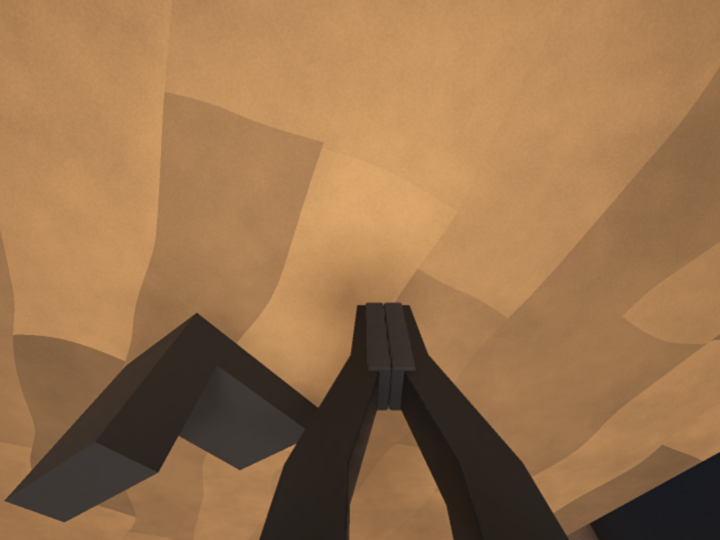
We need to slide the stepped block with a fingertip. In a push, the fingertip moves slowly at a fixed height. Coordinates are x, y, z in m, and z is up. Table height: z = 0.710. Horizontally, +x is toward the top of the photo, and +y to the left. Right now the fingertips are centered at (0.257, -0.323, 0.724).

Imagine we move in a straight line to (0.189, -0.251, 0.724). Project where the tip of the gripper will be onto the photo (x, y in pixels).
(243, 421)

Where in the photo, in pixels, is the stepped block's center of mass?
(189, 408)

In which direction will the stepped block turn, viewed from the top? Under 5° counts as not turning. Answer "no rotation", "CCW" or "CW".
CW
